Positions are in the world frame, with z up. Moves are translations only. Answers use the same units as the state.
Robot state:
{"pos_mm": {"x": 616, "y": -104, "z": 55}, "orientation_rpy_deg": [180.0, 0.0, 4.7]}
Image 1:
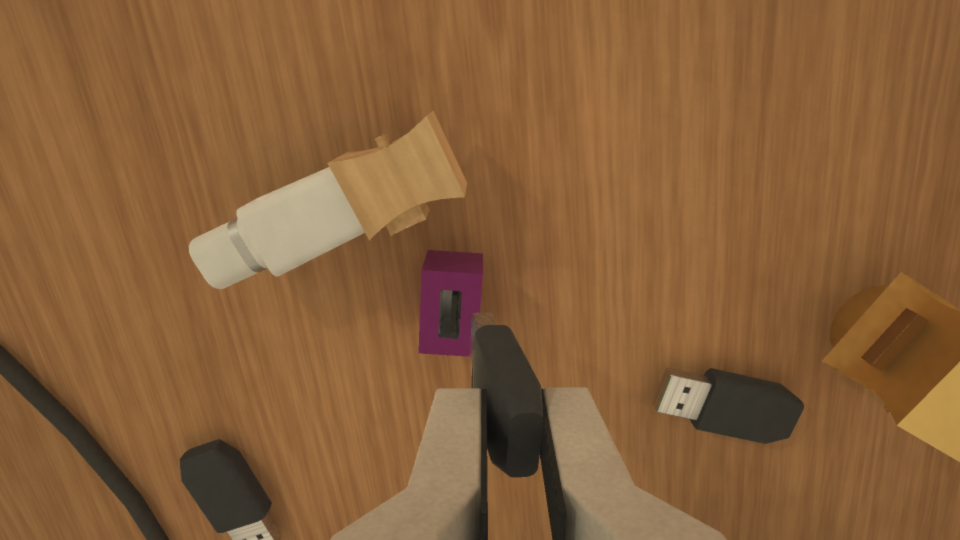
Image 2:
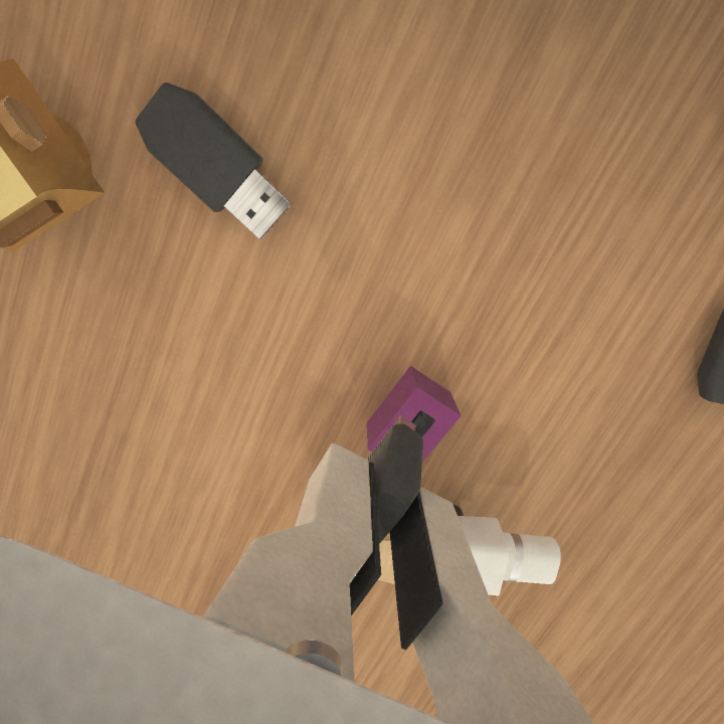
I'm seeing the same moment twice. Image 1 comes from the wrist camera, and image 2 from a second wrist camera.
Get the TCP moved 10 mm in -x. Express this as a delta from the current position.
{"x": -10, "y": 0, "z": 0}

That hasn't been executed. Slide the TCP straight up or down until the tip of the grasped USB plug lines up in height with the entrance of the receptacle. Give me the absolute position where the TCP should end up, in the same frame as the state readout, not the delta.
{"x": 616, "y": -104, "z": 44}
